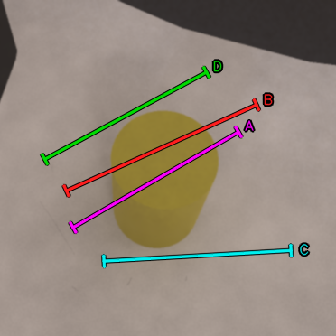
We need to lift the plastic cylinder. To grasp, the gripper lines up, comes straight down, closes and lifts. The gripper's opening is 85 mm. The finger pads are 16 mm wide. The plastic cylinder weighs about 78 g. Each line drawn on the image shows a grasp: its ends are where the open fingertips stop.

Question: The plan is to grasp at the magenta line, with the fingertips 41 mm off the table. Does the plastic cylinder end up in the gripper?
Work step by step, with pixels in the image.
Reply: Open fingertips: (73, 227) and (238, 131)
Way in: clear.
The fingers overlap it by 19 mm from their tips.
Width at the pads: 42 mm
Once gripped, the pads press on it head-on.
Weight: about 78 g
Center of mass: (159, 185), 0 mm horizontally from the middle of where it's gripped
The pads can hold that.
Answer: Yes
